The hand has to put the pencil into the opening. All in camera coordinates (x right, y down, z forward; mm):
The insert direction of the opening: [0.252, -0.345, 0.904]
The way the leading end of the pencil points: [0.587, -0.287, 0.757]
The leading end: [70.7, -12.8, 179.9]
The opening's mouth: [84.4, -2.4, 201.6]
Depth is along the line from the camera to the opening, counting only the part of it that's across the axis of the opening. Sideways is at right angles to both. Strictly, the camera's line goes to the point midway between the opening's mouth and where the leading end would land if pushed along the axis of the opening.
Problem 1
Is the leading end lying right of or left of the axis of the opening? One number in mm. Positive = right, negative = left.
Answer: -1
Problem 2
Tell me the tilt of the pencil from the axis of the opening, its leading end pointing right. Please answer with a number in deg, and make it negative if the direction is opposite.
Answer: 19
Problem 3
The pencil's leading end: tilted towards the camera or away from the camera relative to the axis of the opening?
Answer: away
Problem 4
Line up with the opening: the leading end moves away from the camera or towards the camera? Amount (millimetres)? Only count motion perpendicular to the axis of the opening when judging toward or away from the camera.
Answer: away, 20 mm
